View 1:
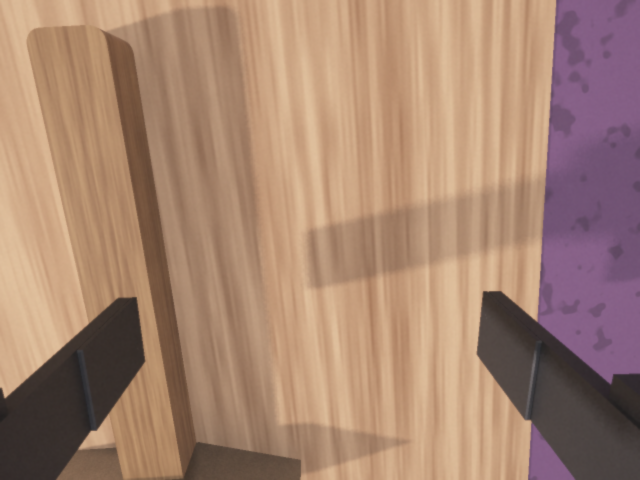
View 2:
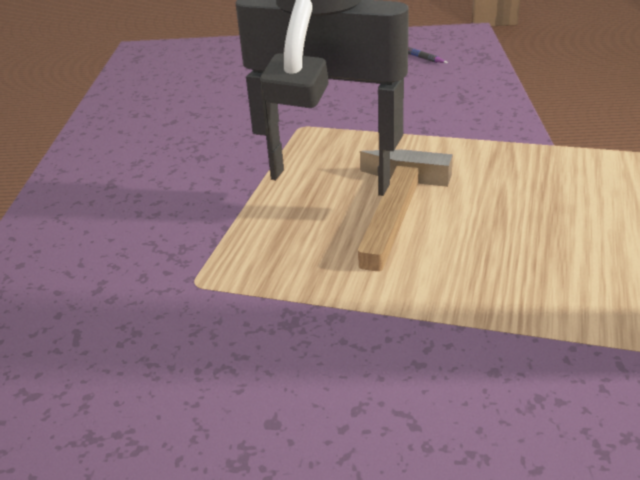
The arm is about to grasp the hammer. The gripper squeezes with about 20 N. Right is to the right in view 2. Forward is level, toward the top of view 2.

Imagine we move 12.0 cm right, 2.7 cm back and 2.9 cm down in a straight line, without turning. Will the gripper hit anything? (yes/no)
yes
